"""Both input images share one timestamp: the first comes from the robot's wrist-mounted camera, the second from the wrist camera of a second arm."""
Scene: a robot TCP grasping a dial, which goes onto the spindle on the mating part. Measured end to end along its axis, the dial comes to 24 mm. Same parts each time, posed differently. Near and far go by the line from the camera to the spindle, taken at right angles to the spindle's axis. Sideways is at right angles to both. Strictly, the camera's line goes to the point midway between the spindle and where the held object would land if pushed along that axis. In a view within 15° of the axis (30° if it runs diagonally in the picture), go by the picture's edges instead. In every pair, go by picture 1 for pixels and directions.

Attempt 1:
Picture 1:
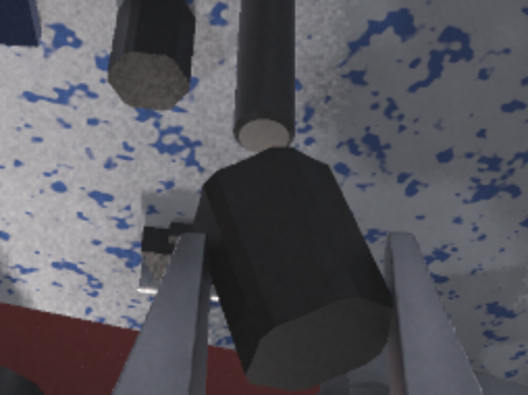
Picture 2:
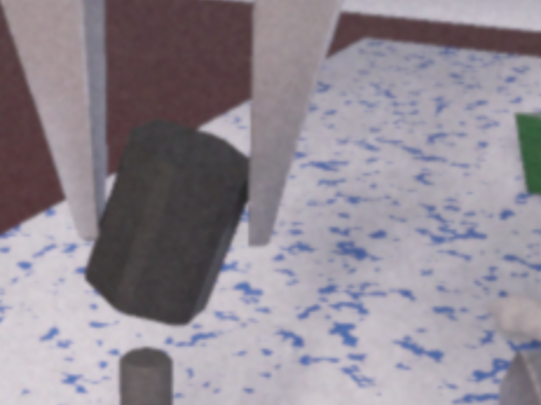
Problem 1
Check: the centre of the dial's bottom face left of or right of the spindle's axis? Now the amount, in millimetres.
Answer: 0.0 mm
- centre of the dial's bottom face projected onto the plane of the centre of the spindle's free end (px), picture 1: [264, 136]

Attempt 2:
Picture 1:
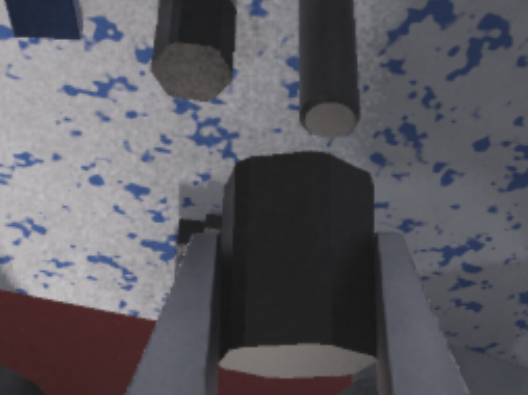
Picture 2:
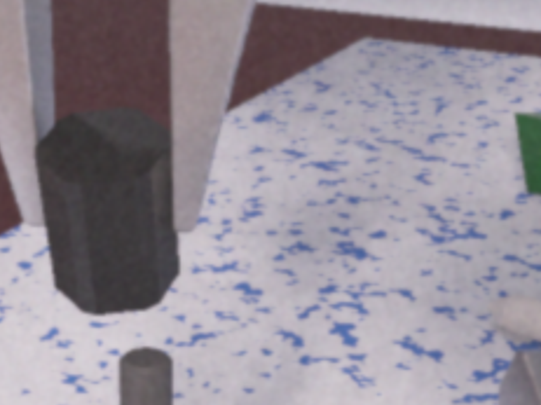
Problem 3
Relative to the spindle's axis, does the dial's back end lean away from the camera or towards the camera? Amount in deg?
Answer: away, 16°
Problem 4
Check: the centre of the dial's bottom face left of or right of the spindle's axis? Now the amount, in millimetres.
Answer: left, 4.4 mm
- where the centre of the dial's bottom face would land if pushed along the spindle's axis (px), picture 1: [297, 111]

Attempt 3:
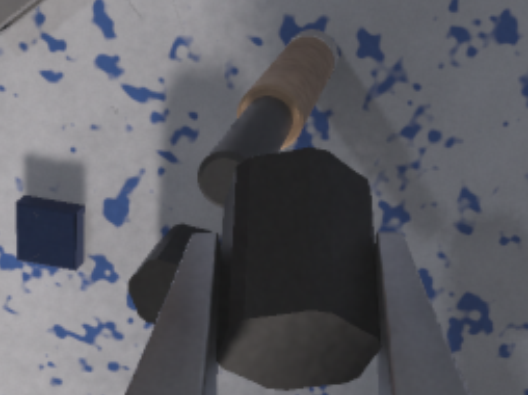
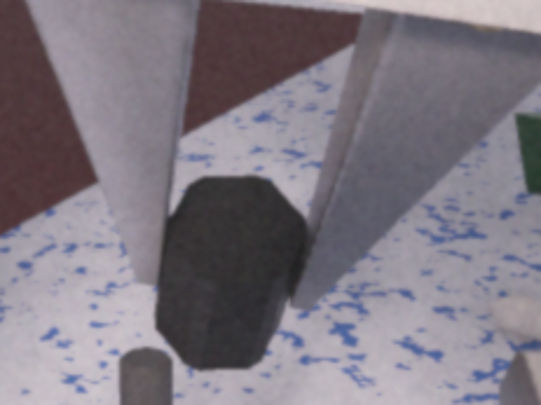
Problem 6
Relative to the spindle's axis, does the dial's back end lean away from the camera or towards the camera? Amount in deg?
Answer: away, 25°
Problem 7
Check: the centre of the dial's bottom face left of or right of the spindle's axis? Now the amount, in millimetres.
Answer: right, 9.2 mm
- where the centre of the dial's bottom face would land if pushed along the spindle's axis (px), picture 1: [303, 180]

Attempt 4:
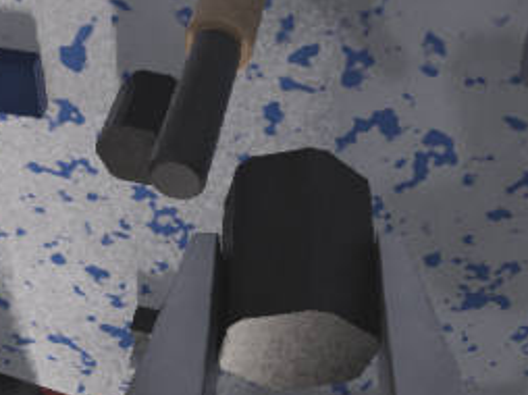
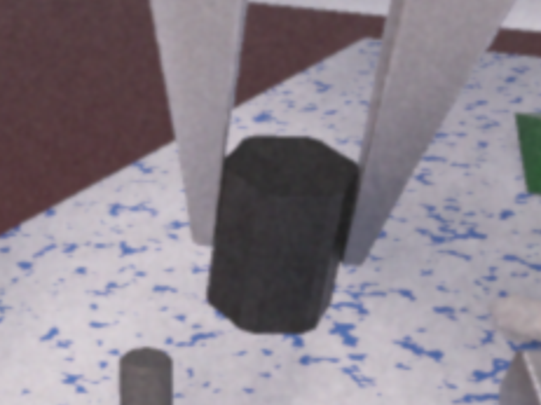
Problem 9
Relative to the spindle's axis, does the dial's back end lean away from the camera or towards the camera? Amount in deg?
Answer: away, 7°
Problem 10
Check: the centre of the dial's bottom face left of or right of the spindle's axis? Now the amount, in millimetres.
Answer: right, 16.6 mm
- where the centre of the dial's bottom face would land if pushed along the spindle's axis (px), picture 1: [303, 158]

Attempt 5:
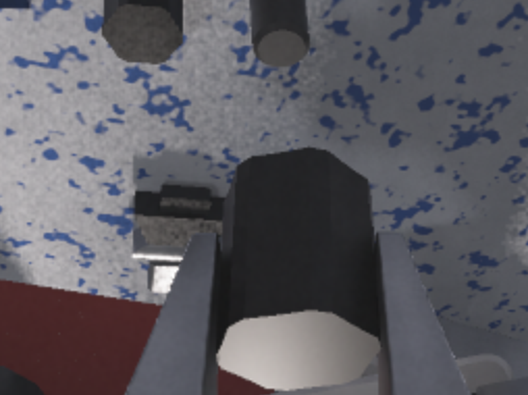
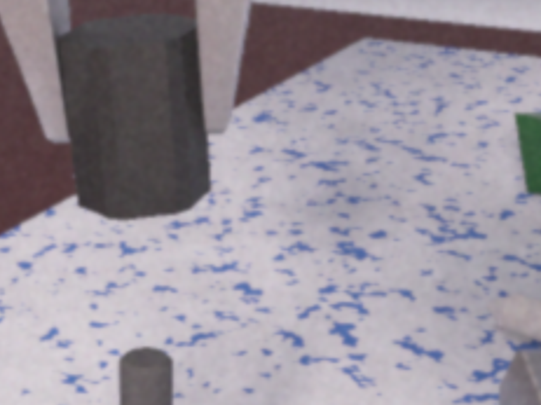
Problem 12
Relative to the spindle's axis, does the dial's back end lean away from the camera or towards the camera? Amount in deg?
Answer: 0°
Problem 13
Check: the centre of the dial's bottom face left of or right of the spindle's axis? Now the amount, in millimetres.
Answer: right, 0.3 mm
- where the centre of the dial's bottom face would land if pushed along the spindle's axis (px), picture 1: [284, 55]
